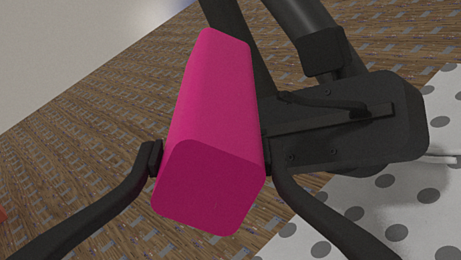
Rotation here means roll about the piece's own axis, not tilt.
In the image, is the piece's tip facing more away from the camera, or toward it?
away
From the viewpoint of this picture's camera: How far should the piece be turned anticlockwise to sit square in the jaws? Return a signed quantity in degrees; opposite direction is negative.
25
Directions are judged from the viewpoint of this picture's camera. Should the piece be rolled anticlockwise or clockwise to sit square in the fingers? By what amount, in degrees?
25° anticlockwise
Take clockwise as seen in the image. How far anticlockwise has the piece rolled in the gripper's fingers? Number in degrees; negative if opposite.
-25
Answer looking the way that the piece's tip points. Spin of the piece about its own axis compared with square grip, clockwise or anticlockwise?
clockwise
